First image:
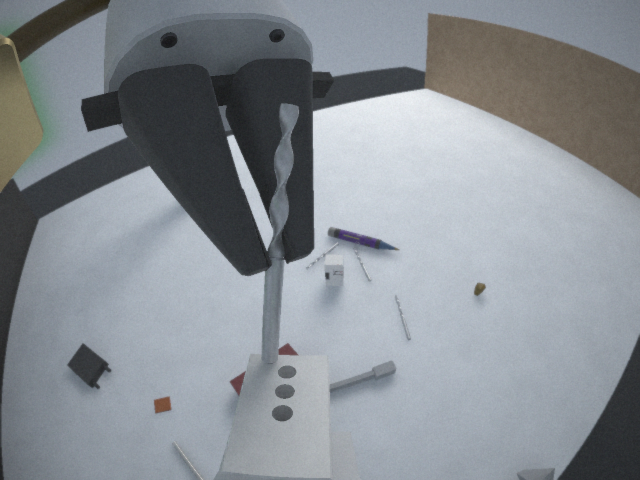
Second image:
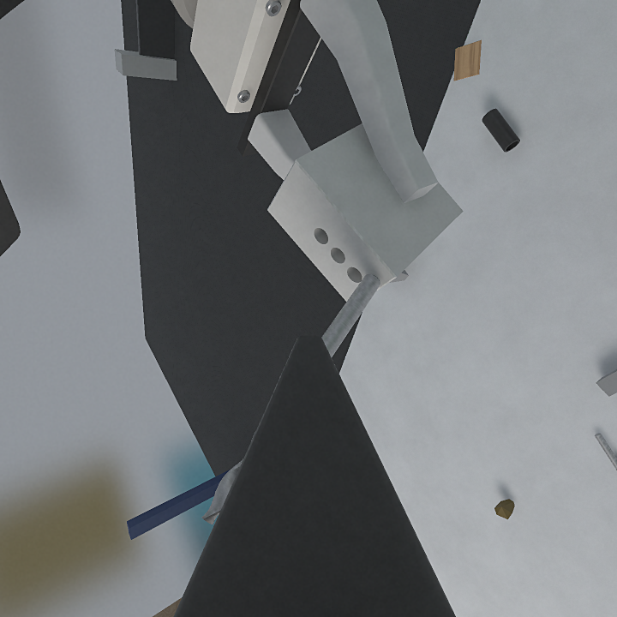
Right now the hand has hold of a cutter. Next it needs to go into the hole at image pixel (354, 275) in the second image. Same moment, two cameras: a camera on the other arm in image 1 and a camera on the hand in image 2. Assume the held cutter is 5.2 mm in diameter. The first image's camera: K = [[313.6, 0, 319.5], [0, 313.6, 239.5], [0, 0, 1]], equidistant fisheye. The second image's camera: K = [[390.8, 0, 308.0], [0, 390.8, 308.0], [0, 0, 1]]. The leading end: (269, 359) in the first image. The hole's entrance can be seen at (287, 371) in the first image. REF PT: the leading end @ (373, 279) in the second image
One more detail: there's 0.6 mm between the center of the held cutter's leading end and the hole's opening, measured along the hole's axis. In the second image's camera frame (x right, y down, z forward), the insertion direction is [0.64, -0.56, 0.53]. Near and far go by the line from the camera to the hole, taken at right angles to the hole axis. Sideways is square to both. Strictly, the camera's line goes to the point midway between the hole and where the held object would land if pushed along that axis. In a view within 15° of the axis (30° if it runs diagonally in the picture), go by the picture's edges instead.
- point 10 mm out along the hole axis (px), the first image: (284, 347)
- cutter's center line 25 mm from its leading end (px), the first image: (273, 284)
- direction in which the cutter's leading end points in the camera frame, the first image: [-0.10, 0.98, 0.19]
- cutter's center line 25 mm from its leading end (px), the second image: (328, 345)
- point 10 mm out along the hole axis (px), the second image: (334, 292)
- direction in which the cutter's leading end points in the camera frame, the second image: [0.54, -0.72, 0.43]
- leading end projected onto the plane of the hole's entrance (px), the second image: (374, 278)
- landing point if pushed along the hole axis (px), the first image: (269, 361)
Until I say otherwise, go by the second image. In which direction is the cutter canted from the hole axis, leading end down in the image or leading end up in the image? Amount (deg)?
10° up
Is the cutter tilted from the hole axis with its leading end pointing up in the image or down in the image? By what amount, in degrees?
10° up
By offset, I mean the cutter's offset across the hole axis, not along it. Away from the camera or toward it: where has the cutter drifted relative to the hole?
Toward it
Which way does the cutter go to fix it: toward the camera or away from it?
Away from the camera, 5 mm.
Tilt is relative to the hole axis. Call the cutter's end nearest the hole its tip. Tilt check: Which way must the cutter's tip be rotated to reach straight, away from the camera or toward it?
The tip must be rotated 7° away from the camera.
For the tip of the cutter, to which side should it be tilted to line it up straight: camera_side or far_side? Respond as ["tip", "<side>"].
["tip", "far_side"]
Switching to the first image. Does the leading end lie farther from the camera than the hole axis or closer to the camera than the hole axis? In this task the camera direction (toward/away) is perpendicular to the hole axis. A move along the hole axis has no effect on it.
farther
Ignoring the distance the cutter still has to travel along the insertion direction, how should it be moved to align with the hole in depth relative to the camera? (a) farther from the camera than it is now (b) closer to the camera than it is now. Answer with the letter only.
b
